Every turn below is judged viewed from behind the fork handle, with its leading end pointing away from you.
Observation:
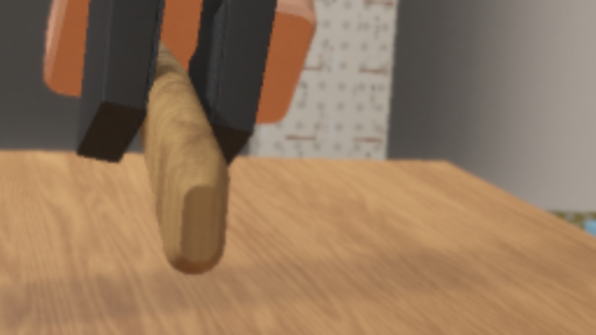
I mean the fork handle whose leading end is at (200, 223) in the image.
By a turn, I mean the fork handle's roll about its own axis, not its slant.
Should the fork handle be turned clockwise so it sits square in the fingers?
no
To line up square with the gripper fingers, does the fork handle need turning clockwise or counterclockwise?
counterclockwise
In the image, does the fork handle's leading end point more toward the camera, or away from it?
toward
